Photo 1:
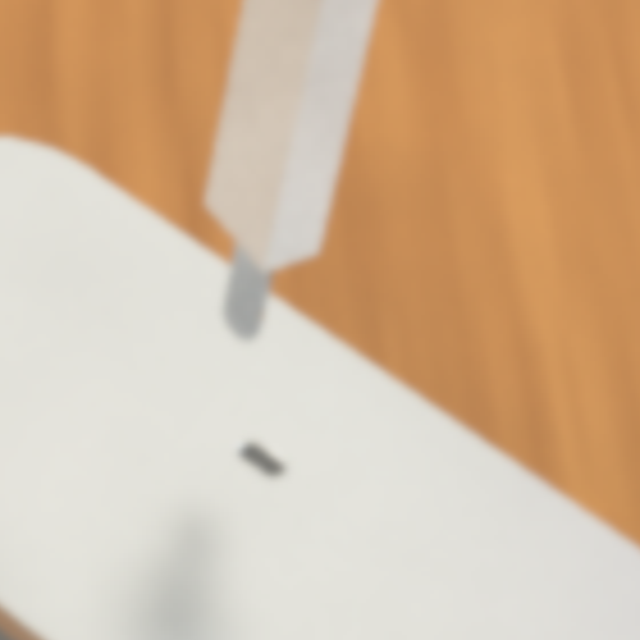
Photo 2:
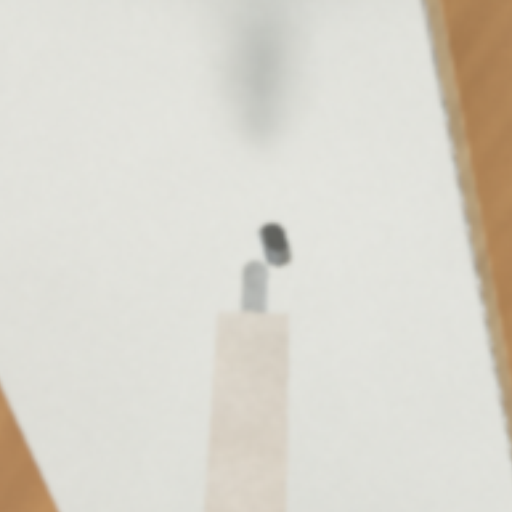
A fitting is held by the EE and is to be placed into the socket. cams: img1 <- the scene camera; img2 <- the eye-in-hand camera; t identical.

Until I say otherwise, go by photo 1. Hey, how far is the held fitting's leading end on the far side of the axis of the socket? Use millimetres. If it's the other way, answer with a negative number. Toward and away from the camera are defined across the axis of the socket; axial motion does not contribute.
+2.2
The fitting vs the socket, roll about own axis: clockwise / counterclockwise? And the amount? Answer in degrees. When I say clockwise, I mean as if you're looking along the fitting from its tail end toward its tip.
16° clockwise
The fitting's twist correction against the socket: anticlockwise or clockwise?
The twist correction is anticlockwise.
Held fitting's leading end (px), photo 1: (239, 327)
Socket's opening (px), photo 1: (262, 459)
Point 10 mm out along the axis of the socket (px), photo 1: (281, 372)
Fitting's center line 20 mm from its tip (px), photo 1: (279, 139)
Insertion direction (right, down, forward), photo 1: [-0.07, 0.68, 0.73]
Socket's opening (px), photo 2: (274, 245)
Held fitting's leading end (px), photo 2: (255, 278)
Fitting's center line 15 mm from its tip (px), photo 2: (250, 397)
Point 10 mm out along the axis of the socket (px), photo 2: (273, 313)
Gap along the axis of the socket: 11.8 mm
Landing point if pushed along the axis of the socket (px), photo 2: (257, 198)
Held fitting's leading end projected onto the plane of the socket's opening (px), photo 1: (218, 430)
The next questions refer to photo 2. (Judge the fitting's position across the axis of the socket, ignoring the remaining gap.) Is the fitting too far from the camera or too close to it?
Too close to the camera, by 4.3 mm.
